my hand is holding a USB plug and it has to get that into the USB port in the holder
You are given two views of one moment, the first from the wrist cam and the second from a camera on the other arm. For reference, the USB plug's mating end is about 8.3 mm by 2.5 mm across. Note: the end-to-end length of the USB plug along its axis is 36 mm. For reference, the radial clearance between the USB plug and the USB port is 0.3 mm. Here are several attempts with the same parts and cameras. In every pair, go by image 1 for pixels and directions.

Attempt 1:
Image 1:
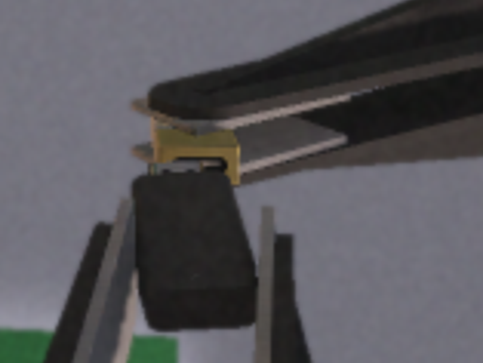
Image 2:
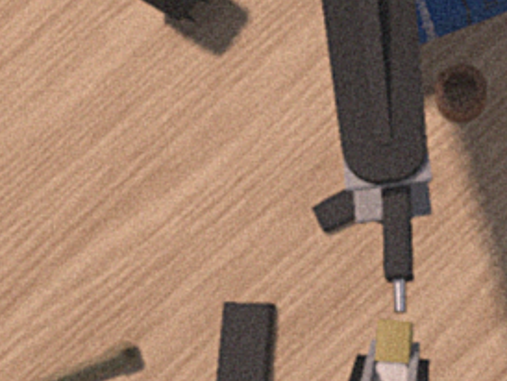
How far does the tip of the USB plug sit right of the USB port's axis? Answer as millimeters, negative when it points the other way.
-3.4

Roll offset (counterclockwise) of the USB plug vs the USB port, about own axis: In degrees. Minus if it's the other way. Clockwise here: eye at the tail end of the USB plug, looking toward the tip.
2

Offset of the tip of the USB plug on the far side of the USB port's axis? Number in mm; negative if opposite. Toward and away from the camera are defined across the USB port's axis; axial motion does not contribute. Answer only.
-1.3
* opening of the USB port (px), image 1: (199, 166)
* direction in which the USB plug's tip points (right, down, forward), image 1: [-0.06, -0.31, 0.95]
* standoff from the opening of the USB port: 2.0 mm

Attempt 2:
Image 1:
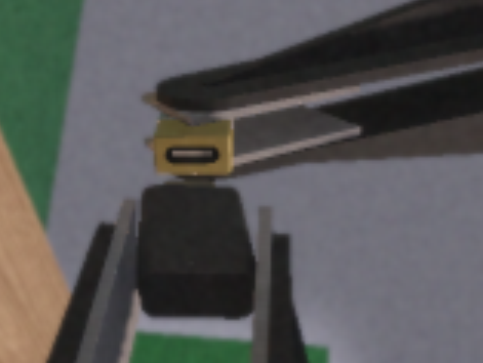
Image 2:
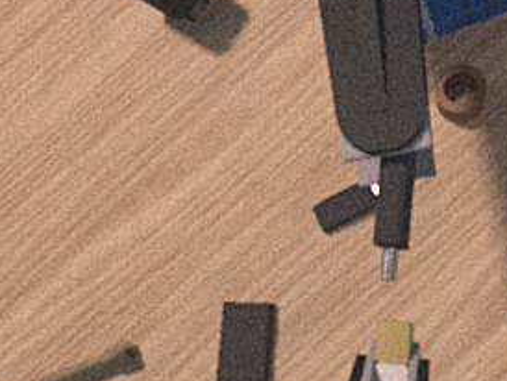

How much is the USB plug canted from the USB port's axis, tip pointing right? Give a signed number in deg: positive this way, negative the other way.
-5

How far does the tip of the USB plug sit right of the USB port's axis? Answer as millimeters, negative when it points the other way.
0.4

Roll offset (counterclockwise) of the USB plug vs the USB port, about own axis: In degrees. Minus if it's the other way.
-3

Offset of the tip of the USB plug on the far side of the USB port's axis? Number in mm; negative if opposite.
2.3
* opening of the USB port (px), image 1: (192, 154)
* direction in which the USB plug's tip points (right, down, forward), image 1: [0.01, -0.18, 0.98]
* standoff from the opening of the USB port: 8.3 mm

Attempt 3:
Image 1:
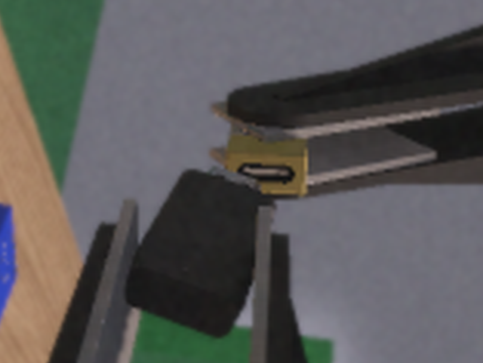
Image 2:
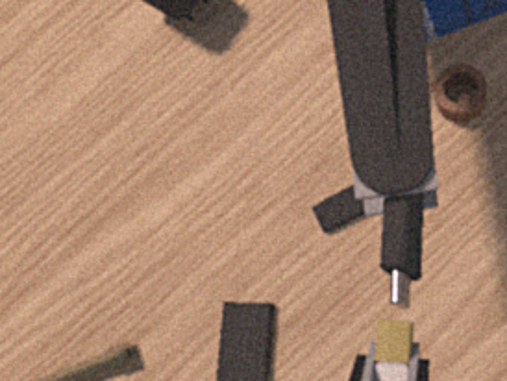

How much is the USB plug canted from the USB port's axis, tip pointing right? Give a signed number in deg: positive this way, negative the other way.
7

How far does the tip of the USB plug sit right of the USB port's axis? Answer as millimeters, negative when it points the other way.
-4.6

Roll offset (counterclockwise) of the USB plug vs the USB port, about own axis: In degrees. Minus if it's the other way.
-14
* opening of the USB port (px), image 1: (265, 173)
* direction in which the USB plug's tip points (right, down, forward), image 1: [0.26, -0.24, 0.94]
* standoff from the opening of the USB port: 3.4 mm

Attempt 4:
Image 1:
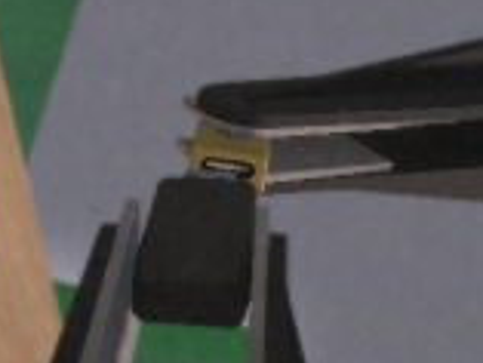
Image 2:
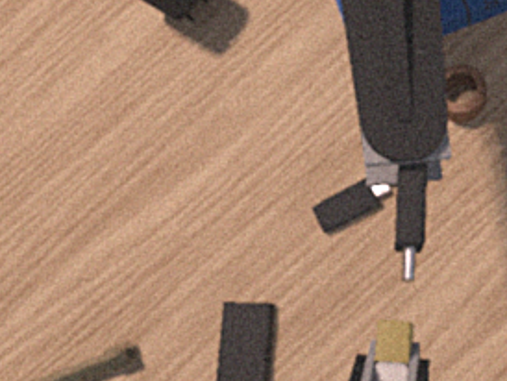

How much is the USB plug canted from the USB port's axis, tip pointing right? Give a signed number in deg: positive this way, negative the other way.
-1

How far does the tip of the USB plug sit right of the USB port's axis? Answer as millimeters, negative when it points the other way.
-2.4

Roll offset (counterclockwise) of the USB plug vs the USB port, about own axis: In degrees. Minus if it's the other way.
6

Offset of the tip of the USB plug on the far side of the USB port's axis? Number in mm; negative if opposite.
-1.6
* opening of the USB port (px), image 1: (227, 168)
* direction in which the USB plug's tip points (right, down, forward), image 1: [0.13, -0.25, 0.96]
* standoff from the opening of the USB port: 8.7 mm

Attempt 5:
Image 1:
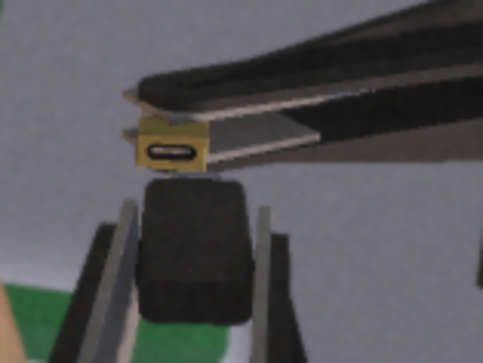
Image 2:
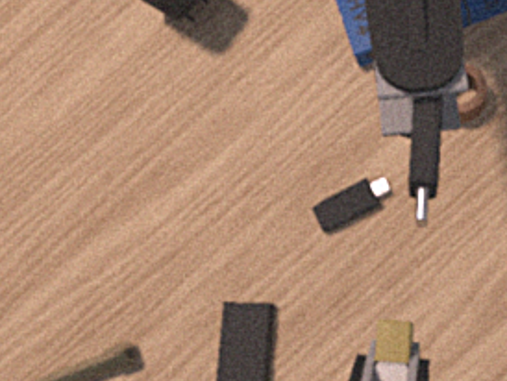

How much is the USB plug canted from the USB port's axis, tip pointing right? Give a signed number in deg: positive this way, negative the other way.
0

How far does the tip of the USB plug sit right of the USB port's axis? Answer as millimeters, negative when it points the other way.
3.9

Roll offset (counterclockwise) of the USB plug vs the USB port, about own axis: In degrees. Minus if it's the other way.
2

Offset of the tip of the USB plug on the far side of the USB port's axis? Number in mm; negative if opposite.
-3.9
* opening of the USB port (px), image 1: (171, 152)
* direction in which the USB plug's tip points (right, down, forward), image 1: [0.04, -0.24, 0.97]
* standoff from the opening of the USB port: 20.0 mm

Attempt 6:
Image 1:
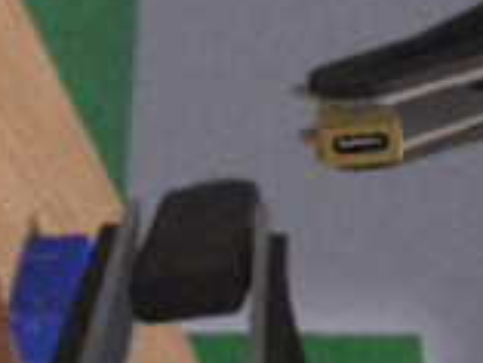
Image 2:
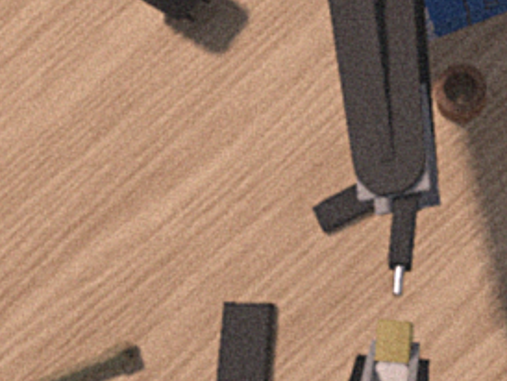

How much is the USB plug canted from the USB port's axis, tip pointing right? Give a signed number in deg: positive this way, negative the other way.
2

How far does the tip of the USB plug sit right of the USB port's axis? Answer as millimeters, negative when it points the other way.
-22.2

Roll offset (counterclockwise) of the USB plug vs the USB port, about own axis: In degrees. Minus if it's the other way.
4

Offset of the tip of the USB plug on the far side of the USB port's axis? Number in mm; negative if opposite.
4.4
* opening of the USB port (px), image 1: (360, 143)
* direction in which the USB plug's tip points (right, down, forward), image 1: [0.16, -0.19, 0.97]
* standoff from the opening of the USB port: 6.9 mm
